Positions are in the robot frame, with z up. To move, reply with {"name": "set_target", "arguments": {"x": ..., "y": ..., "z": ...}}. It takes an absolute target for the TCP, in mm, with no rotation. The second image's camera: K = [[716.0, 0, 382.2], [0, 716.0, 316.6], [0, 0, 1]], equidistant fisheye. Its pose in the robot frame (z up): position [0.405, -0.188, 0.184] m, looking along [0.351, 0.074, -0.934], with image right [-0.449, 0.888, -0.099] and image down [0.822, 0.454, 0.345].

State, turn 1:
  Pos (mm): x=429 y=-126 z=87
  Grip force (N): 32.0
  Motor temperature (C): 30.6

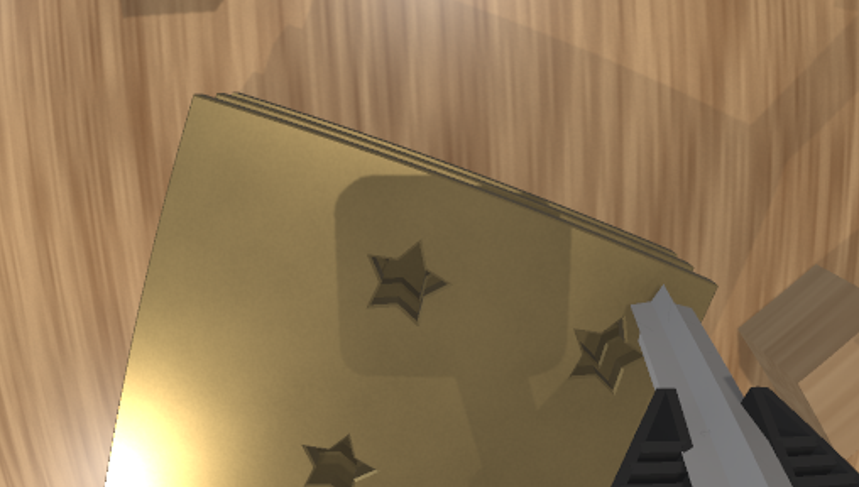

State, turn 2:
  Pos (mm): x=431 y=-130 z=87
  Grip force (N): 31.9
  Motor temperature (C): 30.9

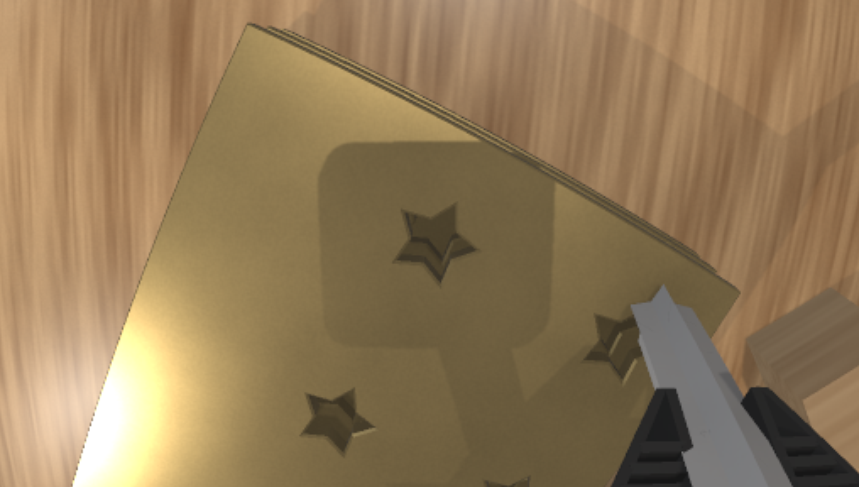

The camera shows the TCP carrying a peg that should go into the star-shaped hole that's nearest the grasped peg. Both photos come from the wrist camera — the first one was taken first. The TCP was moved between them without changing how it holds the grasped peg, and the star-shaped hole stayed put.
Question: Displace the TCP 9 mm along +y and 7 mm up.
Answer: {"name": "set_target", "arguments": {"x": 431, "y": -121, "z": 94}}
